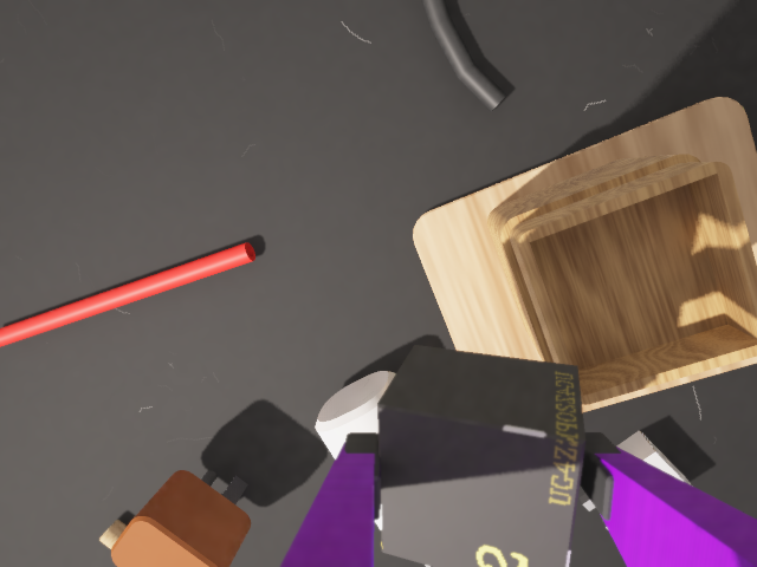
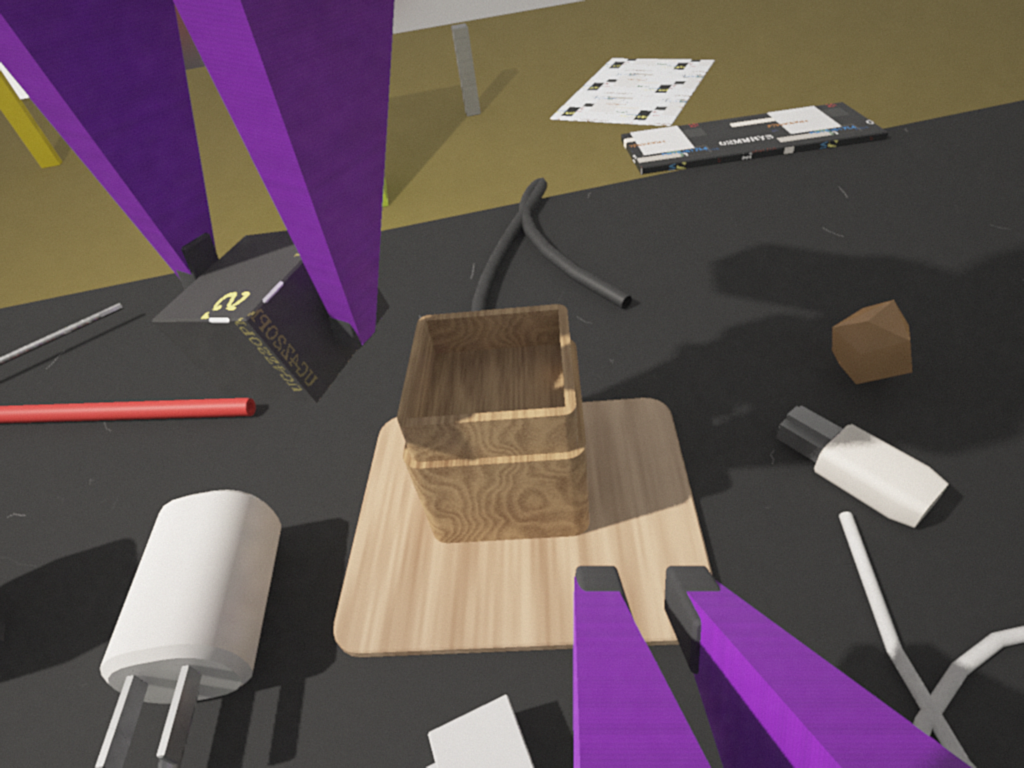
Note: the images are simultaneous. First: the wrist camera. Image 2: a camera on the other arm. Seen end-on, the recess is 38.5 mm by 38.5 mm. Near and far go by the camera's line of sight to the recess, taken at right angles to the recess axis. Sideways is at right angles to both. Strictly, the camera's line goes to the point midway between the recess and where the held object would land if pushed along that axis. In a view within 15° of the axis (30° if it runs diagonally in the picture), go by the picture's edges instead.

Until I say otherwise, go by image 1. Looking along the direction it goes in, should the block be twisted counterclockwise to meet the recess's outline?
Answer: Yes.
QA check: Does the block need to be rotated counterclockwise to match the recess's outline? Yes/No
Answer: Yes
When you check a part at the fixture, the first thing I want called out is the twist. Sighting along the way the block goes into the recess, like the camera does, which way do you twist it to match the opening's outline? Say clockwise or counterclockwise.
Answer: counterclockwise
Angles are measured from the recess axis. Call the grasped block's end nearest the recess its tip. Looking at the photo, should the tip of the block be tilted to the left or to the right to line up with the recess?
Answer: To the left.
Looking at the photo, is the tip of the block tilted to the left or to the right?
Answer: To the right.
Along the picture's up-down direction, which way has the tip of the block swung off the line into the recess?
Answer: Upward
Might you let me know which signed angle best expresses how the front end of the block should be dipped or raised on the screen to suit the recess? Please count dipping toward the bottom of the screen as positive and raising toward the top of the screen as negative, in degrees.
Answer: +5°
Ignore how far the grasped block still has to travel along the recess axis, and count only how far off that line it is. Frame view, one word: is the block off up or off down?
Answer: down
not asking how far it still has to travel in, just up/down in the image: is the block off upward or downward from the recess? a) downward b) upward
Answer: a
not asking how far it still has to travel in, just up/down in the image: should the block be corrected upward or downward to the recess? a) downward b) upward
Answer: b
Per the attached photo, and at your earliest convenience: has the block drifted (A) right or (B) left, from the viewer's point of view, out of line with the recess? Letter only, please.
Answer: B
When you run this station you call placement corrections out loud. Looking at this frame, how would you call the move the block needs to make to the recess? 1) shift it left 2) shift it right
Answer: 2
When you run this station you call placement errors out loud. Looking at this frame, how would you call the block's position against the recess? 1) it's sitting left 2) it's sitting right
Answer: 1
